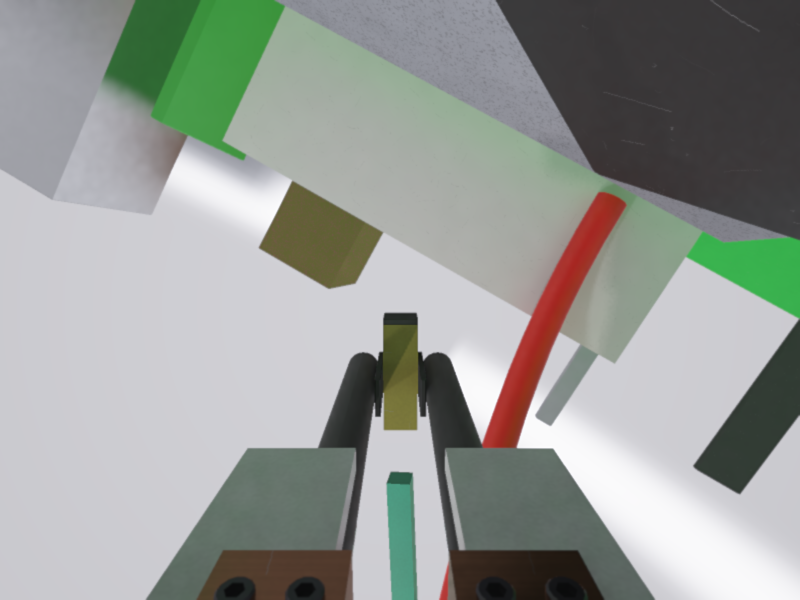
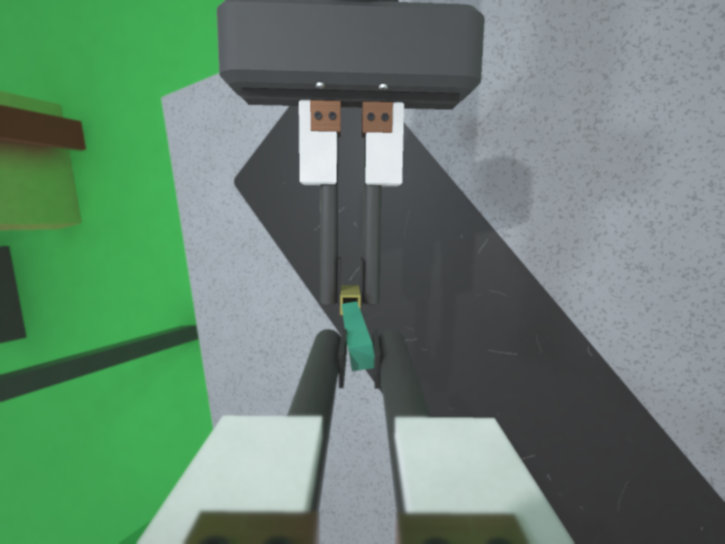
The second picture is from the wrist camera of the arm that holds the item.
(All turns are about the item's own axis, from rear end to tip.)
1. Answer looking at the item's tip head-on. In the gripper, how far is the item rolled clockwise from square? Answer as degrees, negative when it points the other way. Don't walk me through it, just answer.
9

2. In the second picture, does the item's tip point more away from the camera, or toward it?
Away
